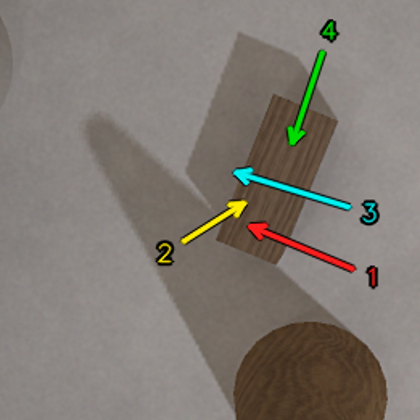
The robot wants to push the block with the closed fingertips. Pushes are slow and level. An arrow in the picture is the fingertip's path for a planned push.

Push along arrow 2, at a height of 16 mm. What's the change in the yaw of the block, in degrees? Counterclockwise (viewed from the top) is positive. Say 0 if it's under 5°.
17
